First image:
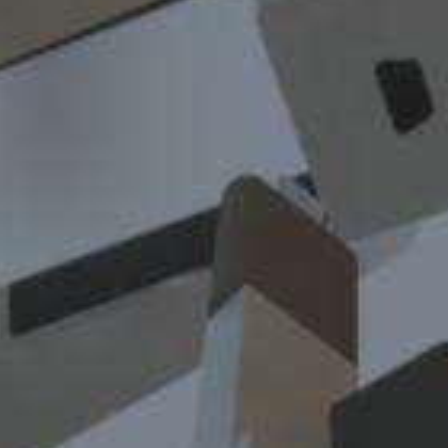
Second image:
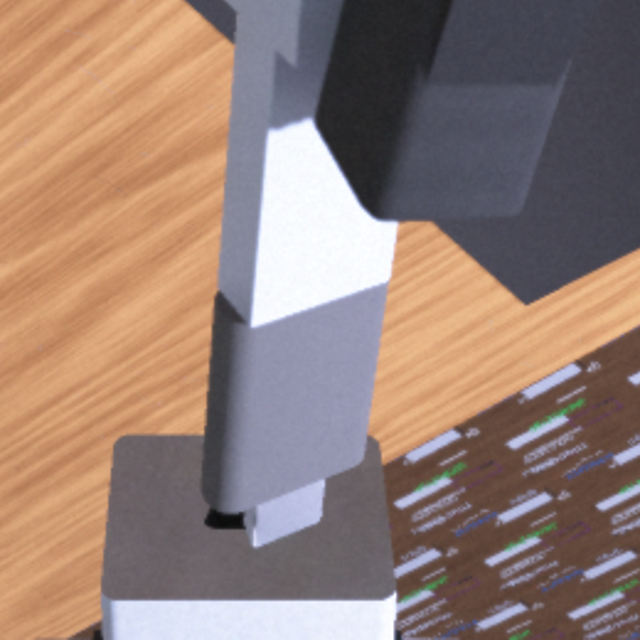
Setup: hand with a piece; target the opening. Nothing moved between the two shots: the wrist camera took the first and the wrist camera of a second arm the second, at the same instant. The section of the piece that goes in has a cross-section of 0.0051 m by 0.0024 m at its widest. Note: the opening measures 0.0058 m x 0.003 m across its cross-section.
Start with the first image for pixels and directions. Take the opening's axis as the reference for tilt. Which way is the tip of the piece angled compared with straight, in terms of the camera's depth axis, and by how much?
Toward the camera, 4°

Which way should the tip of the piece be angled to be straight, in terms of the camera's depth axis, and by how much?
Away from the camera, 4°

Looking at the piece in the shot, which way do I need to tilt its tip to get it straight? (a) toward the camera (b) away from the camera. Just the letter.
b

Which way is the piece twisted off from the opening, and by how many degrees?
Counterclockwise, 30°

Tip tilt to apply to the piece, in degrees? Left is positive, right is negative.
+5°

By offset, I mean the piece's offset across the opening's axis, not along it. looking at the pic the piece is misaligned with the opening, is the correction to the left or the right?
to the right

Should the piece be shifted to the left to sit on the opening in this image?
No

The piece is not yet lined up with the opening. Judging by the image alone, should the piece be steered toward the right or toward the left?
Toward the right

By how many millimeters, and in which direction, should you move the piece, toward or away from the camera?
3.1 mm toward the camera

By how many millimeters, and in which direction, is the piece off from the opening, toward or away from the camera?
3.1 mm away from the camera
